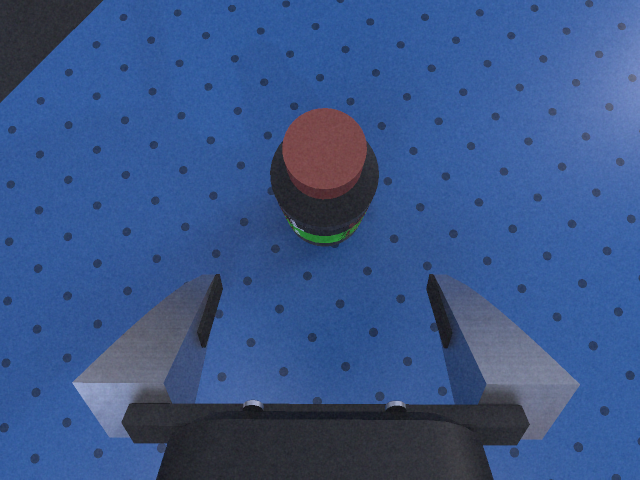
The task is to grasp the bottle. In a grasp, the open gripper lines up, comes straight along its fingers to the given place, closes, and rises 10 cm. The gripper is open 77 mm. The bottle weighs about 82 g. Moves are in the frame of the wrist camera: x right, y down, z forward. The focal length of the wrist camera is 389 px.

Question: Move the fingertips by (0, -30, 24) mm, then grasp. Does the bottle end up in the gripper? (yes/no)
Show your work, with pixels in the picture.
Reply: Open fingertips: (235, 206) and (412, 205)
Their height above the table: 49 mm
Way in: clear.
The fingers overlap it by 19 mm from their tips.
Width at the pads: 40 mm
Once gripped, the pads press on it about 20° from head-on.
Weight: about 82 g
Center of mass: (324, 189)
The pads can hold that.
Answer: yes

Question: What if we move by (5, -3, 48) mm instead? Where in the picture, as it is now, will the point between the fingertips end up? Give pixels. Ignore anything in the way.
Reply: (333, 264)
